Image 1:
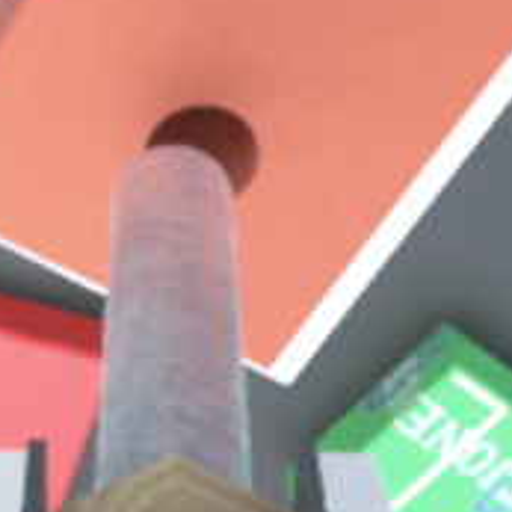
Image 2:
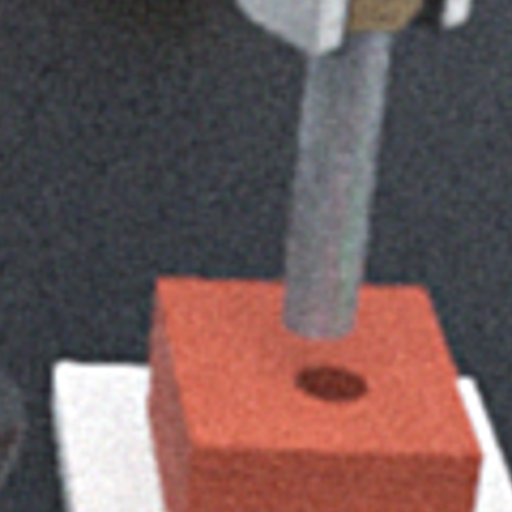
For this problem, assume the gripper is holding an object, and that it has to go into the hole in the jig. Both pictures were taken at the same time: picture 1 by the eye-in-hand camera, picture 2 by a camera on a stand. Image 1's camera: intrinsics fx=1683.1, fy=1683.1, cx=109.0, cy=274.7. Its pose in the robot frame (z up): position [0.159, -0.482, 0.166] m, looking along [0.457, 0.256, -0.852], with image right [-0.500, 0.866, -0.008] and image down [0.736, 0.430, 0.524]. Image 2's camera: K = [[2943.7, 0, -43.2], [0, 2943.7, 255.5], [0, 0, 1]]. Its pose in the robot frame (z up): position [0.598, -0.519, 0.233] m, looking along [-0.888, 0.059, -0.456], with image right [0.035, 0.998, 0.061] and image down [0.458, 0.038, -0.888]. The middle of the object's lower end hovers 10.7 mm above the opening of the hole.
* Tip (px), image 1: (172, 199)
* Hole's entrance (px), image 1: (201, 157)
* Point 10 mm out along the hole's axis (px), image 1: (206, 207)
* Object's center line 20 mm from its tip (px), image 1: (172, 318)
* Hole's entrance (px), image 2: (331, 383)
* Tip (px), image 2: (317, 321)
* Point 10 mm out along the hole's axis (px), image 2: (339, 324)
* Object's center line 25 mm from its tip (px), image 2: (335, 168)
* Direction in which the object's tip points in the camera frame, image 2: [-0.04, 0.88, 0.47]
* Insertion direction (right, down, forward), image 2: [-0.06, 0.89, 0.46]
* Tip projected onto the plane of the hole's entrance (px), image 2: (309, 384)
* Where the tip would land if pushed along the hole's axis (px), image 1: (169, 145)
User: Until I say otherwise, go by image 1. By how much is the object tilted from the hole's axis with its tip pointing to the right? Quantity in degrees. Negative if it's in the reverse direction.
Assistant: +1.3
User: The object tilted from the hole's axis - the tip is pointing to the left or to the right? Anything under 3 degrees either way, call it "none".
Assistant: none
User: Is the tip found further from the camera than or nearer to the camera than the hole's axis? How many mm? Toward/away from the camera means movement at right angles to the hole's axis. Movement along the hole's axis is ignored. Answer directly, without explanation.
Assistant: 1.5 mm nearer
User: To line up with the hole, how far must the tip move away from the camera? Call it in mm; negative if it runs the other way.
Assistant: +1.5
